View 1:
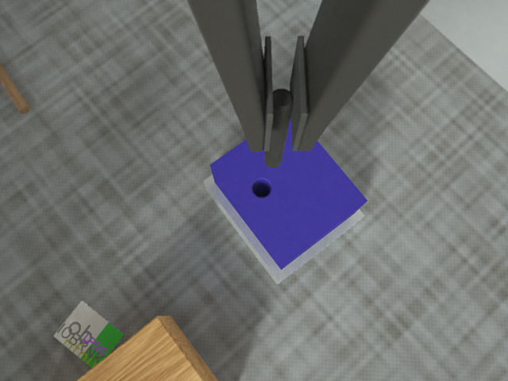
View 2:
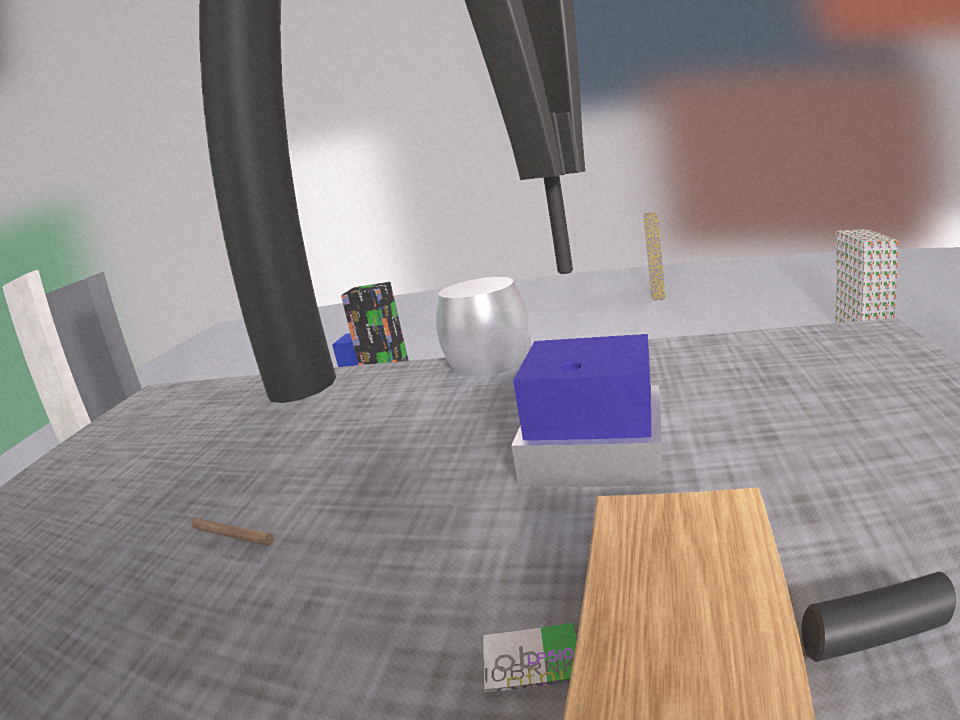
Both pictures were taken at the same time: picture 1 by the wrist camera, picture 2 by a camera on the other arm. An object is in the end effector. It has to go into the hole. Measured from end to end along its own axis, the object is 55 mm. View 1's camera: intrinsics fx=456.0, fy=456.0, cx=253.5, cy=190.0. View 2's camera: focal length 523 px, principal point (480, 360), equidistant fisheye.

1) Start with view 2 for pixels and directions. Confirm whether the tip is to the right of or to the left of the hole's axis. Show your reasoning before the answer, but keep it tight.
Tip at (565, 272), hole at (571, 365)
Gap along the axis ≈ 44.0 mm
Pushed straight in, it lands at (576, 363)
Its miss has a component of 6.0 px to the right
Scale that way ≈ 2.12 px/mm
Offset = 6.0 / 2.12 = 2.8 mm
=> Right

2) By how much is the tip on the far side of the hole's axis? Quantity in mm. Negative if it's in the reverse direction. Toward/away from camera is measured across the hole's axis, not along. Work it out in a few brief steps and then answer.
View 2: tip at (565, 272), hole at (571, 365)
View 1: tip at (272, 160), hole at (261, 187)
Let g be the gap along the axis, d the offset away from view 2's camera, and s the offset to the right in view 2
s ≈ 2.8 mm
In view 2 it looks 41.4 mm out along the axis: 0.92 g + 0.38 d = 41.4
In view 1 it looks 11.5 mm out along the axis: 0.27 g + 0.76 d - 0.6 s = 11.5
Solving: g = 44.3 mm, d = 1.6 mm
=> 1.6
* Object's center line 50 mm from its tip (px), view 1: (280, 105)
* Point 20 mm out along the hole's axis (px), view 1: (262, 176)
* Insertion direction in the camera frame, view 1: [-0.01, 0.26, 0.97]
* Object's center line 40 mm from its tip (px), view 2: (552, 183)
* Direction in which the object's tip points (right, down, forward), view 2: [0.17, 0.92, 0.35]
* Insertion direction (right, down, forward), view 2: [0.17, 0.92, 0.35]
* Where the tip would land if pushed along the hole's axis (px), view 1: (268, 189)
